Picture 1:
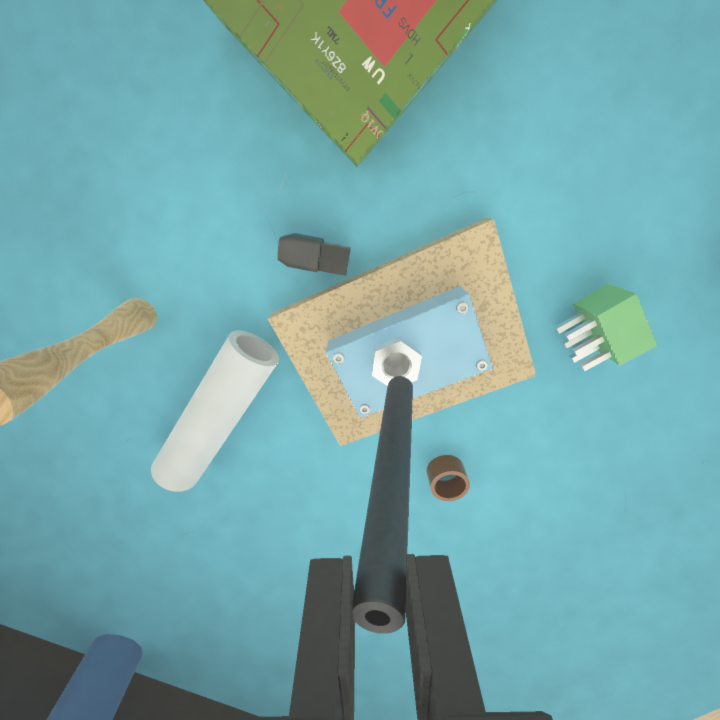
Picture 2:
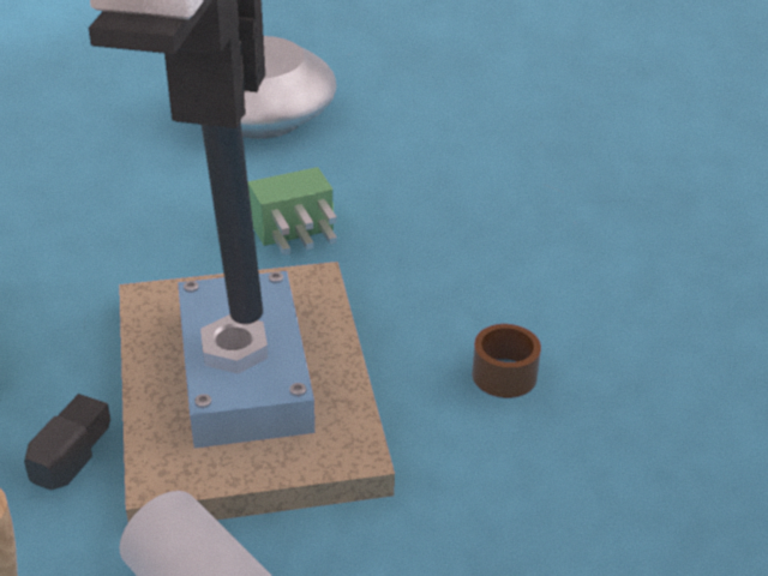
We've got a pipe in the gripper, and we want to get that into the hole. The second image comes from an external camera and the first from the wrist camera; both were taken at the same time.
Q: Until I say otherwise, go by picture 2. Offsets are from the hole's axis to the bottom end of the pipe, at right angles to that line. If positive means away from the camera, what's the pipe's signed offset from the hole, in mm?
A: -1 mm
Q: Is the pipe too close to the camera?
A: Yes.
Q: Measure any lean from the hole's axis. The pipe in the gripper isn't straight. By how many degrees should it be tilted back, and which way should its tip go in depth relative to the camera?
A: 8°, tip toward the camera
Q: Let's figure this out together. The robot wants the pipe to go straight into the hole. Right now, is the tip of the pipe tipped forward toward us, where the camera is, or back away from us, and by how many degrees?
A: Back away from us, 8 degrees.
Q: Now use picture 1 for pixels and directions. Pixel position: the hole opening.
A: [396, 366]
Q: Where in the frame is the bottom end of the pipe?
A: [400, 387]
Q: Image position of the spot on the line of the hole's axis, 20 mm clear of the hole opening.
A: [400, 383]
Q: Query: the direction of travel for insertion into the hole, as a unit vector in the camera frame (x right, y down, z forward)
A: [0.00, -0.42, 0.91]
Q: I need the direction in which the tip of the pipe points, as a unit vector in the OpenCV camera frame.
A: [0.15, -0.43, 0.89]
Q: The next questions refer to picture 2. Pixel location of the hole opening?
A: [233, 336]
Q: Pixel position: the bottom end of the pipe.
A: [246, 311]
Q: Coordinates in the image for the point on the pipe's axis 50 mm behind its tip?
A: [233, 218]
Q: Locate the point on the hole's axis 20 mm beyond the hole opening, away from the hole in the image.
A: [230, 297]
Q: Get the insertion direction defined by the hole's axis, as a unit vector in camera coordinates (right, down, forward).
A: [-0.01, 0.78, 0.62]
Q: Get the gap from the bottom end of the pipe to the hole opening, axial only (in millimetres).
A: 13 mm
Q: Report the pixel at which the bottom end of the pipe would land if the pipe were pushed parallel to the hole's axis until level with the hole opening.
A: [248, 337]
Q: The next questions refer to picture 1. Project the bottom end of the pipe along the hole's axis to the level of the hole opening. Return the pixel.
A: [397, 375]
